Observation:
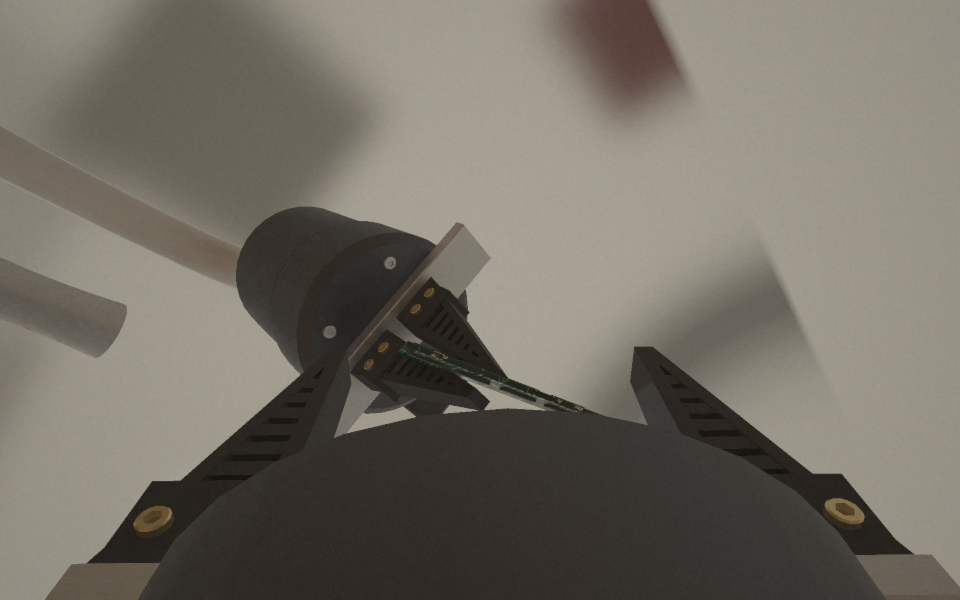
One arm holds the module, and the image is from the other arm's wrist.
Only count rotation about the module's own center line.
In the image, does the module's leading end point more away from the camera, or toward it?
Toward

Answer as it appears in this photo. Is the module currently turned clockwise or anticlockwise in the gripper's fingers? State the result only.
Anticlockwise
